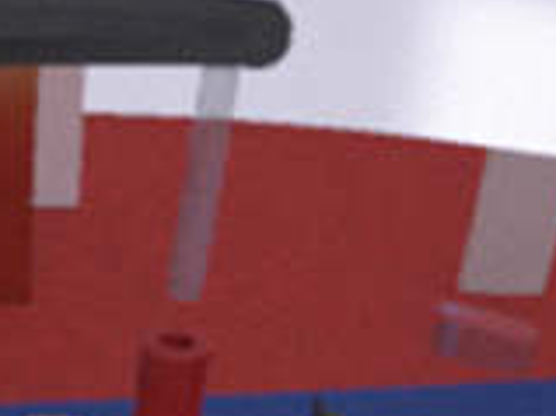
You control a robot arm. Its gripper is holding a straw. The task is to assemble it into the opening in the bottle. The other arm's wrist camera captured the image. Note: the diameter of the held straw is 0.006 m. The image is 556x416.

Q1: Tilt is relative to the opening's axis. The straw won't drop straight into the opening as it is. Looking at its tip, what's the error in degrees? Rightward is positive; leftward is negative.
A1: -3°

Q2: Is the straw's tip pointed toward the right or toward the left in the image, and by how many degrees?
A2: Toward the left, 3°

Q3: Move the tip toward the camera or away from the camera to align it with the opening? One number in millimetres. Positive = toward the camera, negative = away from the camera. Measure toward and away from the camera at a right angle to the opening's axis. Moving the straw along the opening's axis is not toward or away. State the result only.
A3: -0.2

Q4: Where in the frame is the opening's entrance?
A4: [176, 341]

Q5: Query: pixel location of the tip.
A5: [183, 294]

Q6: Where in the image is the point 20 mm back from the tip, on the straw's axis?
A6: [201, 186]

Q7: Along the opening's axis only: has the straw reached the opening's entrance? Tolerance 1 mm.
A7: No

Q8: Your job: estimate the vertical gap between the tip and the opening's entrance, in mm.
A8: 9.5

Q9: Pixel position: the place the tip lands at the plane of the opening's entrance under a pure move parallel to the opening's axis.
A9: [177, 342]
